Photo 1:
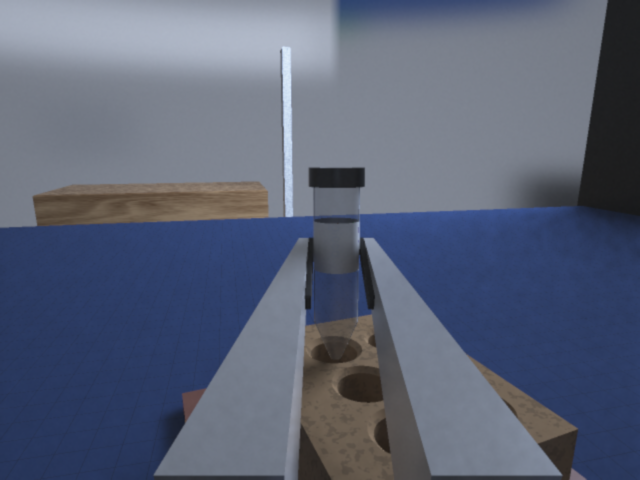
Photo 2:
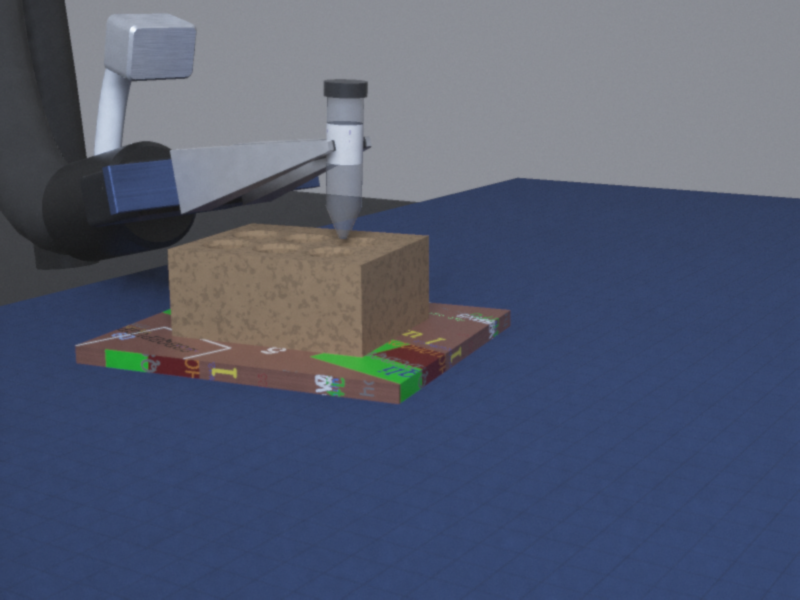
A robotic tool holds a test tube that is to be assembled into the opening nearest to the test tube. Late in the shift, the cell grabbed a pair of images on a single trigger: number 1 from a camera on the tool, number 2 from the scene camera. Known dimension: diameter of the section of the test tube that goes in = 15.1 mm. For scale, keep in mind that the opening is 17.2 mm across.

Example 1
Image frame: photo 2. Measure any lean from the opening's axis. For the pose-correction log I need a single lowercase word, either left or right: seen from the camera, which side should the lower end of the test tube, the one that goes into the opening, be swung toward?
right

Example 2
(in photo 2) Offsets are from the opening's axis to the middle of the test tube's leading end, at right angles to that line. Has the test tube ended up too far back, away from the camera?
Yes

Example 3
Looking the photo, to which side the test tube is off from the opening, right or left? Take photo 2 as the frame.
Left

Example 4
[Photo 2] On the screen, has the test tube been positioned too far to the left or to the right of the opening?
It has been positioned too far to the left.

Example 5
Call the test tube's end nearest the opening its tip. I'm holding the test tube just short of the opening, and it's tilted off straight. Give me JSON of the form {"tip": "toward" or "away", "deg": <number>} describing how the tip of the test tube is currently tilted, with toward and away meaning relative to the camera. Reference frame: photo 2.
{"tip": "away", "deg": 2}

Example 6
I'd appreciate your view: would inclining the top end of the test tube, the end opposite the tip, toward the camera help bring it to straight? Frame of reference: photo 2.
No
